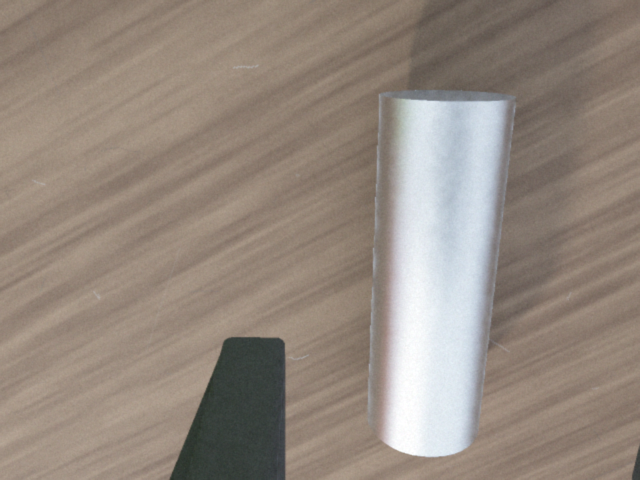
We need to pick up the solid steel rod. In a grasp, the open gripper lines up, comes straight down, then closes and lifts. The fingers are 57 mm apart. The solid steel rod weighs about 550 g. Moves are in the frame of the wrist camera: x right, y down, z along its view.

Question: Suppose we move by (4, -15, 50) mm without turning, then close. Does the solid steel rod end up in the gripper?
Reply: No

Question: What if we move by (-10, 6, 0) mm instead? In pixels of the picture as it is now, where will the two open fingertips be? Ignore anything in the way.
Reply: (223, 448) and (584, 447)
